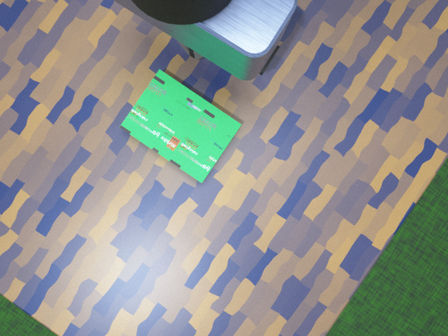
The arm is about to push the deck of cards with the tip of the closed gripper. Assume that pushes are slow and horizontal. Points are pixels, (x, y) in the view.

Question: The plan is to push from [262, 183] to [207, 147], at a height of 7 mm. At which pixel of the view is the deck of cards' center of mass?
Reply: [181, 127]

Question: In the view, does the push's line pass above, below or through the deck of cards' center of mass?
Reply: Through it

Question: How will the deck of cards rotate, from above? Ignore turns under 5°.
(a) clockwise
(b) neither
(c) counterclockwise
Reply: b
